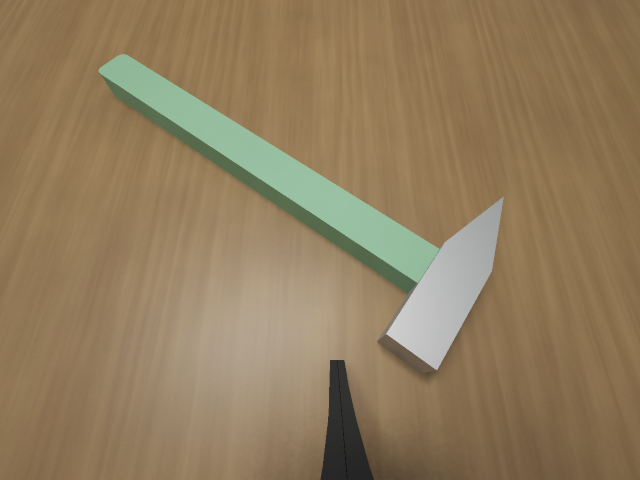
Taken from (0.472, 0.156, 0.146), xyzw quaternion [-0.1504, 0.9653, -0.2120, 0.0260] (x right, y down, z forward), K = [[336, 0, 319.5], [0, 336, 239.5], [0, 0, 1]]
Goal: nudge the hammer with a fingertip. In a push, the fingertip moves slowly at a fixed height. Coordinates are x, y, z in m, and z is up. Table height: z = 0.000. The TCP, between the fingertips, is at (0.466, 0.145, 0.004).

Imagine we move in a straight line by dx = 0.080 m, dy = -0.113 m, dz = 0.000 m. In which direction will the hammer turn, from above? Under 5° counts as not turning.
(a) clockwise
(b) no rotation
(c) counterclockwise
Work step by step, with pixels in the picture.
The push goes from (336, 370) to (256, 115).
In the picture, it goes mostly up.
The center of mass is at (411, 267). Projected to the push's height, it's at (407, 271).
The push's line passes left of the center of mass.
Pushing up, left of the center of mass, turns it clockwise.
Answer: a
